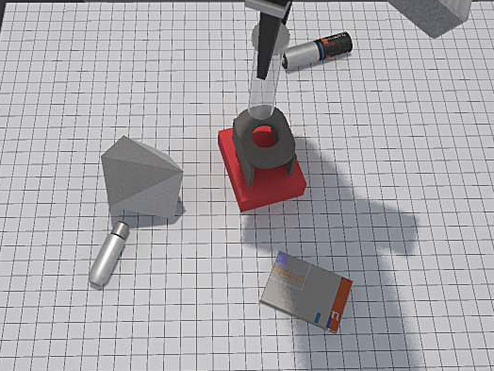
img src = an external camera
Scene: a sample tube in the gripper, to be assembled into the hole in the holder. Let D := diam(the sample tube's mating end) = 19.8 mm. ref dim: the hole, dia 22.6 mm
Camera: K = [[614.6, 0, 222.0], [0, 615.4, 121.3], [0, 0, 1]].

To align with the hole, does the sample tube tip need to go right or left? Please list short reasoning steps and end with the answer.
Tip at (260, 109), hole at (265, 134)
Gap along the axis ≈ 37.1 mm
Pushed straight in, it lands at (257, 132)
Its miss has a component of 8.7 px left
Scale that way ≈ 1.23 px/mm
Offset = 8.7 / 1.23 = 7.1 mm
Final answer: right
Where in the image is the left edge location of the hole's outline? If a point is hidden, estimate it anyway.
(251, 132)
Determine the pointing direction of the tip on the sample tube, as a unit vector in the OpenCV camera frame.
[-0.02, 0.50, 0.87]
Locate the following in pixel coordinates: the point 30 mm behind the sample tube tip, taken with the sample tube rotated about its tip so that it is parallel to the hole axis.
(263, 87)
